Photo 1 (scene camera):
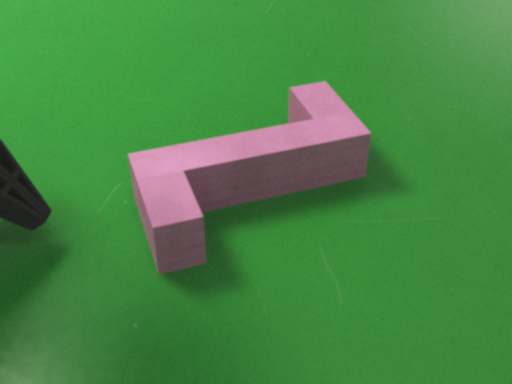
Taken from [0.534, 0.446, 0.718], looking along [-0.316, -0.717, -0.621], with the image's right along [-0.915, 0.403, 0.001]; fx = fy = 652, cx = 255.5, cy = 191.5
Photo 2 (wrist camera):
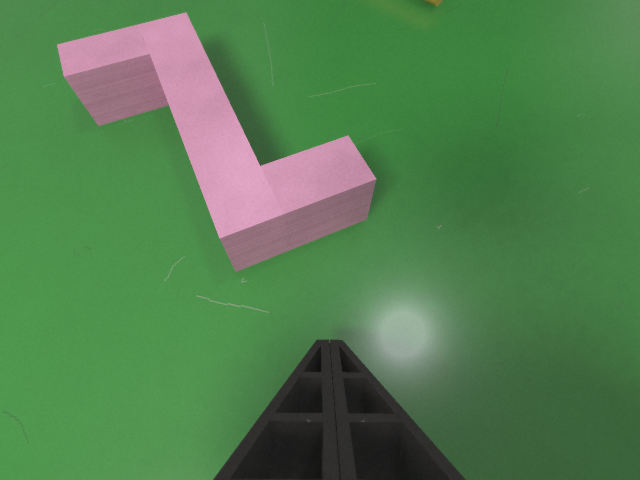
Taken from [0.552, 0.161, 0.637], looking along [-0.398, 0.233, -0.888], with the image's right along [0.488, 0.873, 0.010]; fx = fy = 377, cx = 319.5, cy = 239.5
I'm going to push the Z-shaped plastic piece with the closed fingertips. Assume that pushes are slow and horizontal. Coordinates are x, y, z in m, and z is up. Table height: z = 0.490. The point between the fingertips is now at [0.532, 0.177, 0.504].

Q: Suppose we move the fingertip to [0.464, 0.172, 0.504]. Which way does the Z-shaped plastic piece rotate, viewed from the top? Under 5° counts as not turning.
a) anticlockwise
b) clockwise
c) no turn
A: c
